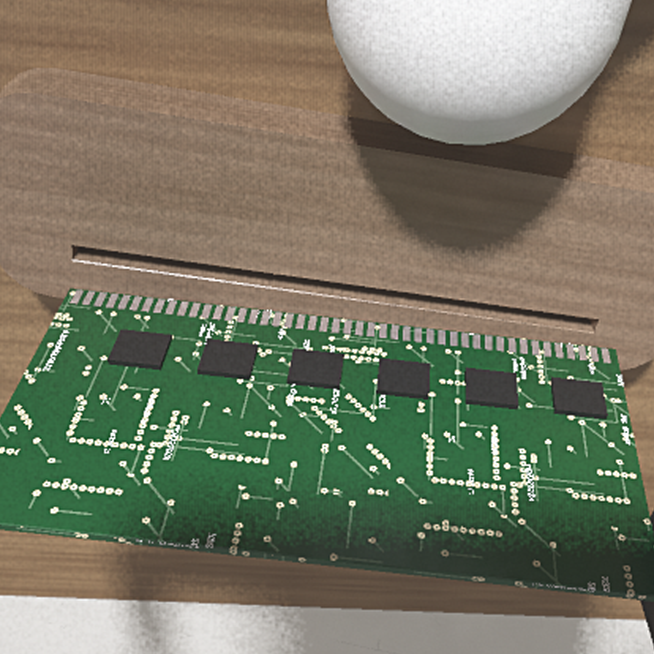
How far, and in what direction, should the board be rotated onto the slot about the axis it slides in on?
5 degrees clockwise
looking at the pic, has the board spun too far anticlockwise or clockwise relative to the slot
anticlockwise
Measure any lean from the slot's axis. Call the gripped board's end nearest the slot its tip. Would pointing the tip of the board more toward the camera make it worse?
Yes
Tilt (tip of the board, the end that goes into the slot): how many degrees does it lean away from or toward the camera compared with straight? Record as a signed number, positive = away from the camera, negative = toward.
-4°
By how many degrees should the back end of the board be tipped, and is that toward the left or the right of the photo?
4°, toward the right.
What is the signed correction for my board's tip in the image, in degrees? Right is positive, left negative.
-4°
